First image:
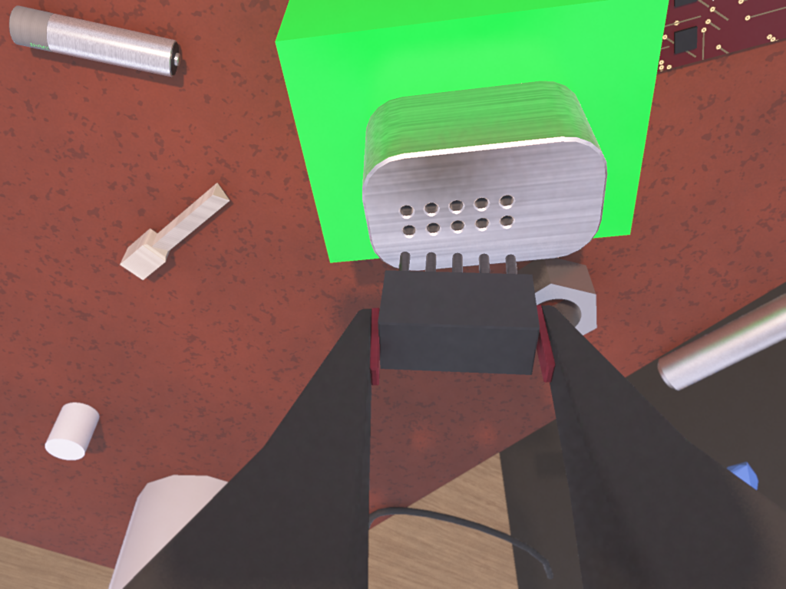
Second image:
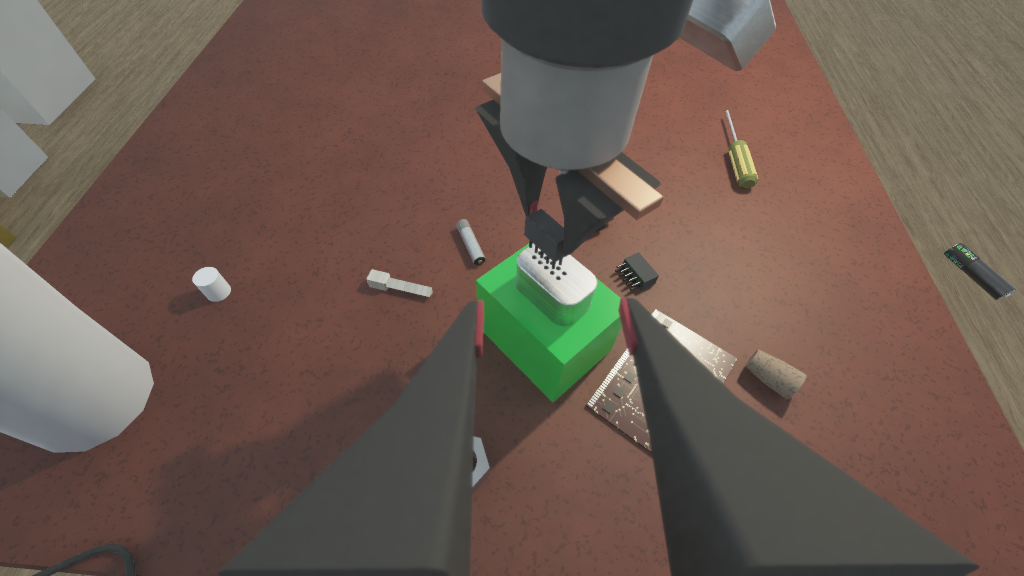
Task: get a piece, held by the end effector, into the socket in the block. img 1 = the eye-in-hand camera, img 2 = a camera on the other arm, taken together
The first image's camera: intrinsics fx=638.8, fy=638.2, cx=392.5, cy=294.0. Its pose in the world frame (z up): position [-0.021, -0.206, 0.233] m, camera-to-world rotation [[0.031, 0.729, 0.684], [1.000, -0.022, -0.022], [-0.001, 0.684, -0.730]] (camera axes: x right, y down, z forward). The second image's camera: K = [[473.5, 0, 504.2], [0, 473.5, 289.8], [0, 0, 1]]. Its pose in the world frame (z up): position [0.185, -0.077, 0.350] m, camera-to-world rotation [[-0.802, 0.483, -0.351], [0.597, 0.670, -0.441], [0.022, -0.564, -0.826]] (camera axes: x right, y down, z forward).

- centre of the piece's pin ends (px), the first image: (457, 267)
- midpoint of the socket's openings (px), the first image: (457, 216)
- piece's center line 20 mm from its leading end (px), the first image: (456, 337)
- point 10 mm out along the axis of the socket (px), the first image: (460, 247)
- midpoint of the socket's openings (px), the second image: (549, 265)
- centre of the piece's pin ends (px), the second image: (545, 255)
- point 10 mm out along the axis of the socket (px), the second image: (550, 254)
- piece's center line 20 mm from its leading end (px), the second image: (548, 229)
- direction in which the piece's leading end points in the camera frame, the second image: [-0.02, 0.64, 0.77]
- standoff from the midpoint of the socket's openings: 11.4 mm
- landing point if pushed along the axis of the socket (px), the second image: (543, 267)
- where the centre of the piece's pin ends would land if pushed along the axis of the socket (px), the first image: (453, 231)
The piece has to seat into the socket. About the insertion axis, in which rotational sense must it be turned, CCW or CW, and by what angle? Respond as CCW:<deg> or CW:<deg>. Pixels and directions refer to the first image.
CCW:5
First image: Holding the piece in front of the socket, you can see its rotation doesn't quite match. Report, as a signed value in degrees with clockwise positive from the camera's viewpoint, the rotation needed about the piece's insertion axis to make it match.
-5 degrees
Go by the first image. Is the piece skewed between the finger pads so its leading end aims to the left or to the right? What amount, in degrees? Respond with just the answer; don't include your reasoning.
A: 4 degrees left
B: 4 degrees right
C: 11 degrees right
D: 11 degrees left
B
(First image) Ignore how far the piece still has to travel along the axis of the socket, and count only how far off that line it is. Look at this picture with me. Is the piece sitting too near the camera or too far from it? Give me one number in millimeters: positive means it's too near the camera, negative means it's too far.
-3.8 mm
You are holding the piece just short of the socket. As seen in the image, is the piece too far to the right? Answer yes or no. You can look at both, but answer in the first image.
No
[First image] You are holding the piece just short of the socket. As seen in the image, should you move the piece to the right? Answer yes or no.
Yes
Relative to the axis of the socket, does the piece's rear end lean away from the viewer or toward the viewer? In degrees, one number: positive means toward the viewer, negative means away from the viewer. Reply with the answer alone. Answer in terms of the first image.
4
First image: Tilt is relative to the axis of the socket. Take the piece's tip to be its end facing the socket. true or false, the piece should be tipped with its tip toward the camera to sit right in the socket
true
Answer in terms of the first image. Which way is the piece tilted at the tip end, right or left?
Right
